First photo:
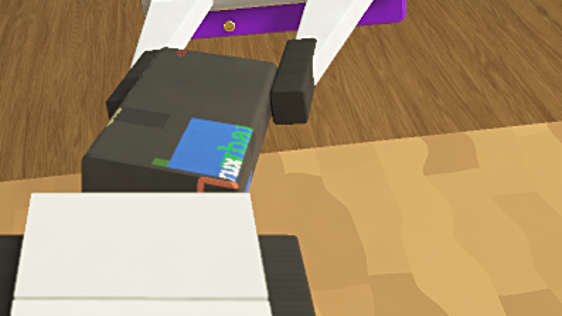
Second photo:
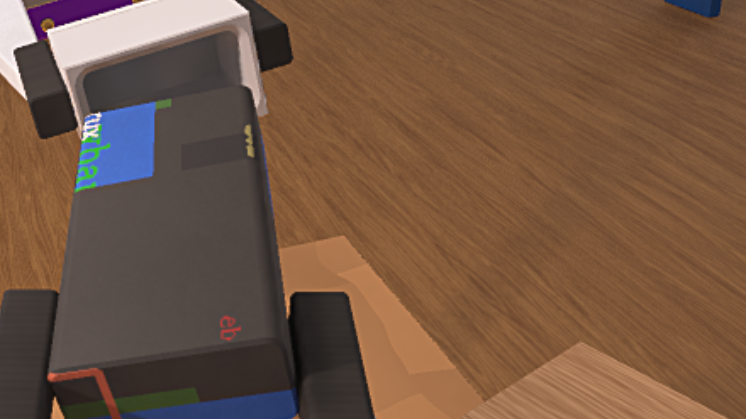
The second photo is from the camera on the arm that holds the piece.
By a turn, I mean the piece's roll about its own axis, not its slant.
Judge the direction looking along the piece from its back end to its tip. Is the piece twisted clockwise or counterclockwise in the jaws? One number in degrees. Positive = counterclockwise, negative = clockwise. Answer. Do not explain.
13

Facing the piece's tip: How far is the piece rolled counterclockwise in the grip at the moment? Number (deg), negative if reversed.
-13
